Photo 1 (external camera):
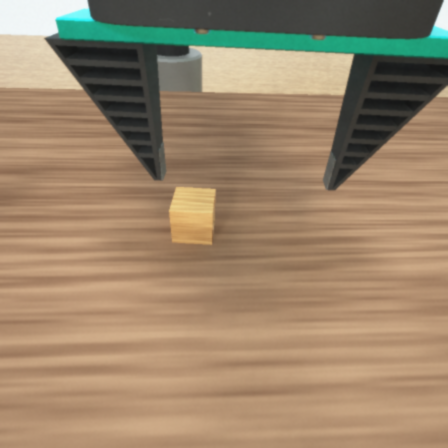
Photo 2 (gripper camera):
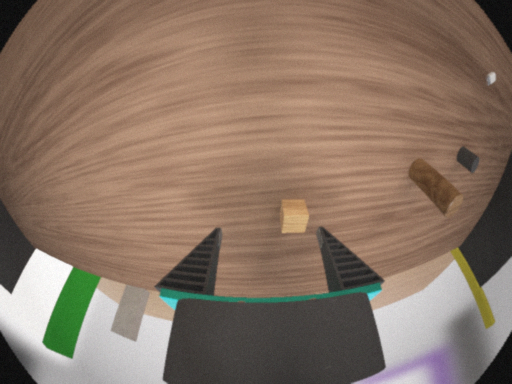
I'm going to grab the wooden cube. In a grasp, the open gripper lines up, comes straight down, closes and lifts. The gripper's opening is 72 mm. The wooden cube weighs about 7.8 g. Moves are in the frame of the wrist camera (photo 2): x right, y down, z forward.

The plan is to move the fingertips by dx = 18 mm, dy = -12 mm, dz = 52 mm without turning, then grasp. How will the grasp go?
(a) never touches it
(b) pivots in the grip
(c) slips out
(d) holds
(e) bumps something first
d
